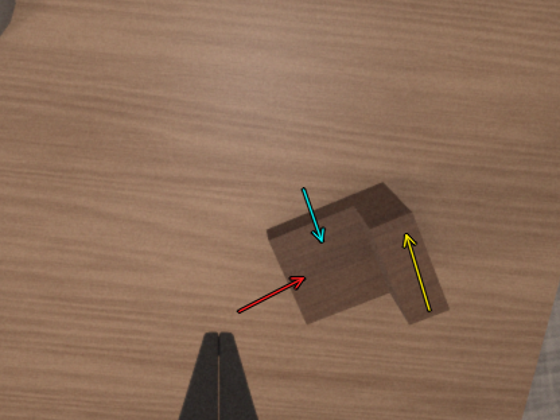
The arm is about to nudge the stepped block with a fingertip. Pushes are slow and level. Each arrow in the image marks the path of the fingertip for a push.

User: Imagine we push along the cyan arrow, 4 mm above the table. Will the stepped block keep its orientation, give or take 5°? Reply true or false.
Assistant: false
